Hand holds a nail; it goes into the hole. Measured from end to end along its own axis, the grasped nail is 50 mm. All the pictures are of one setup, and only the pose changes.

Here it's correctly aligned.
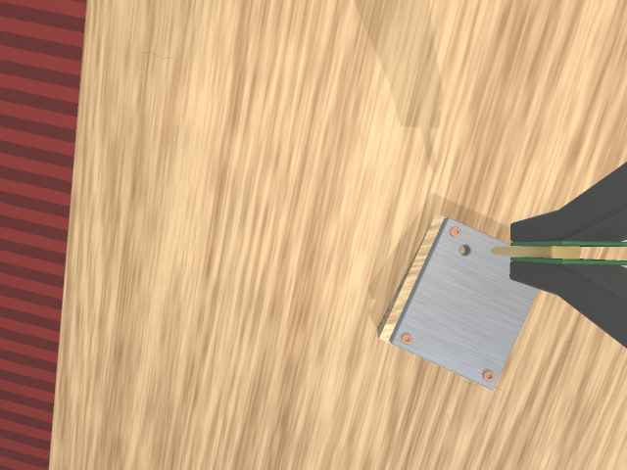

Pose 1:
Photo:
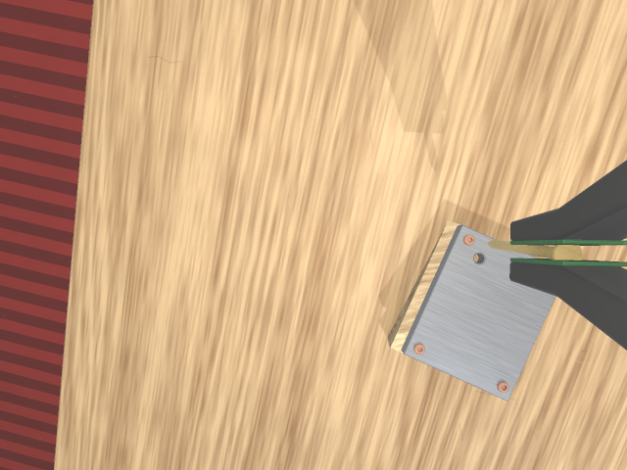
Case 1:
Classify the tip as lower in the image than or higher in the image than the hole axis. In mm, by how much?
Higher, 6.9 mm

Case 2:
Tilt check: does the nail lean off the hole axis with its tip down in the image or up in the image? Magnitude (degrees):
Up, 4°

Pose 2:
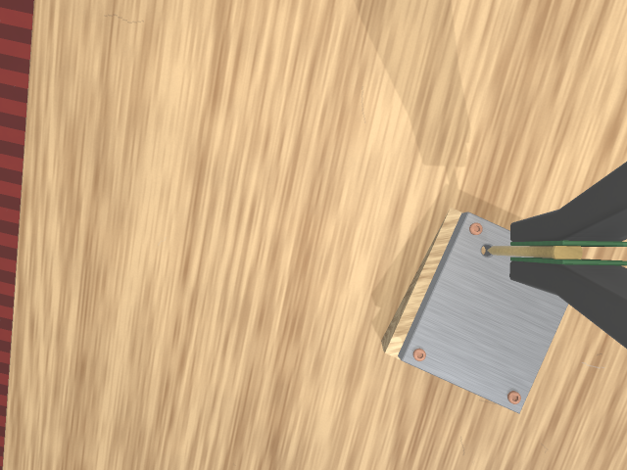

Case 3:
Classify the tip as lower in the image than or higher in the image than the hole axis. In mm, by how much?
Higher, 0.1 mm

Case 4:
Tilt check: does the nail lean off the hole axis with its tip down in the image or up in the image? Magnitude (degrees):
0°
